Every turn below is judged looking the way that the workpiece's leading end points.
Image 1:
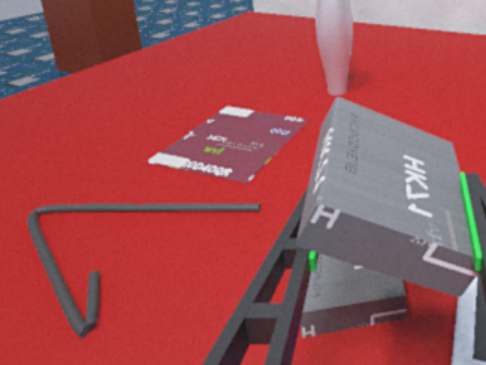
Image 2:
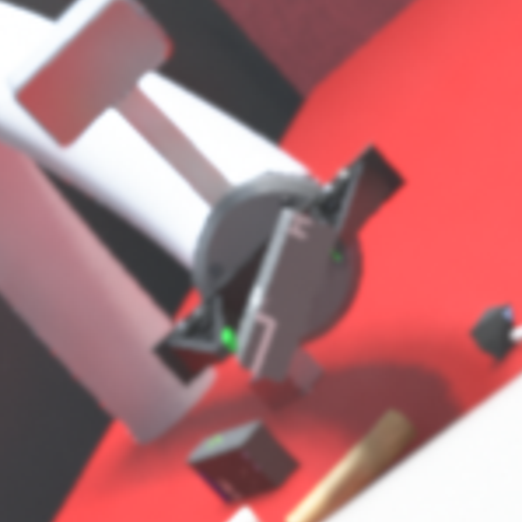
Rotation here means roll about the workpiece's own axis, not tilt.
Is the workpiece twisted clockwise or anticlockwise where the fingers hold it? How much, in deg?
Clockwise, 27°
